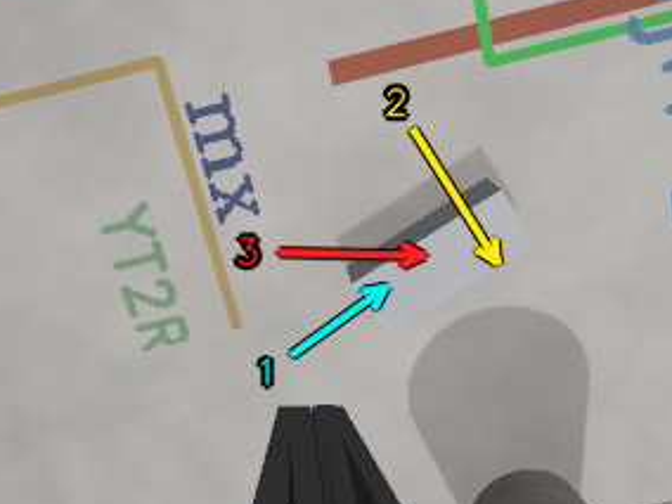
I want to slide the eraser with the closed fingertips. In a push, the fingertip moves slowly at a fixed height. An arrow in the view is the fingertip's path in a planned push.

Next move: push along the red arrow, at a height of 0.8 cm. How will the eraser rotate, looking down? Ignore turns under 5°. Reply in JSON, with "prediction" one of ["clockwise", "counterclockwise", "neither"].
{"prediction": "counterclockwise"}
